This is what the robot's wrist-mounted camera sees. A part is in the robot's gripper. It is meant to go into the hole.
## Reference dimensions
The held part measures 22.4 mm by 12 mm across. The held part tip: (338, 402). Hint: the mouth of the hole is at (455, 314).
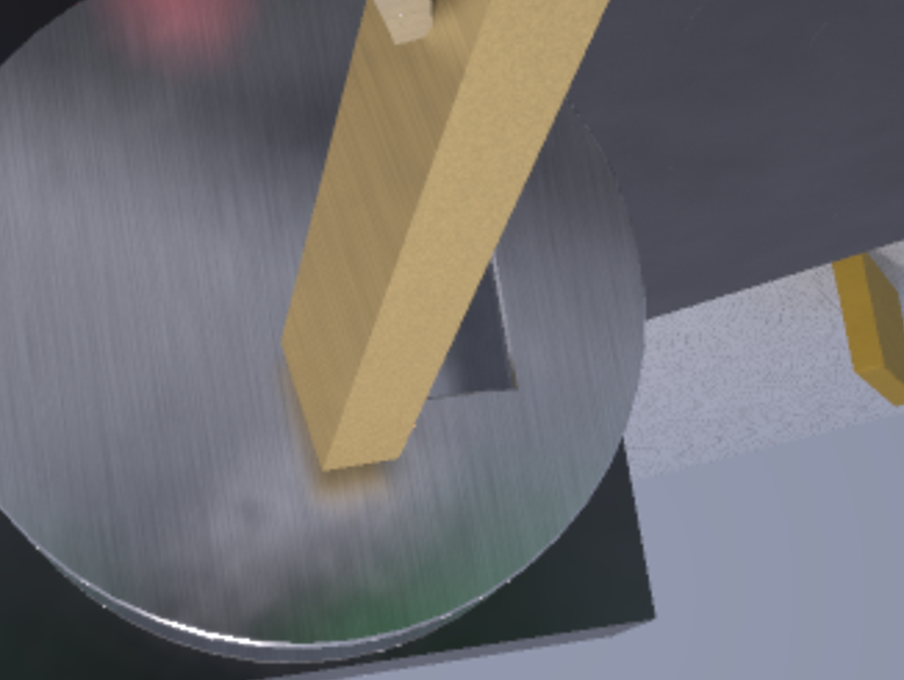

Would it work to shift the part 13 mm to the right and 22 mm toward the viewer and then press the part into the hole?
Not yet. That move goes the wrong way. Swing the part's rear end 17° toward the viewer, pivoting on its tip. Roll it 6° clockwise, as seen from its rear end. Move the part 13 mm to the right and 22 mm away from the viewer. Then push it straight in.
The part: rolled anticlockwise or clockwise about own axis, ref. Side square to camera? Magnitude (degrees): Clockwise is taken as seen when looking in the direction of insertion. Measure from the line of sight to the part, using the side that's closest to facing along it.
33° anticlockwise
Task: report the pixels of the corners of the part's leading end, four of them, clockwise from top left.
(286, 348), (350, 340), (390, 456), (325, 467)
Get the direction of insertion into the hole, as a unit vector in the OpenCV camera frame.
[-0.18, 0.14, 0.97]
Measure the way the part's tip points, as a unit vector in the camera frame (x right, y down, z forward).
[-0.29, 0.39, 0.87]
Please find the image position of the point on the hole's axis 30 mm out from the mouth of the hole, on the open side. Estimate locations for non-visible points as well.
(488, 238)
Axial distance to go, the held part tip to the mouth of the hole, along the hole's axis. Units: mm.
5 mm
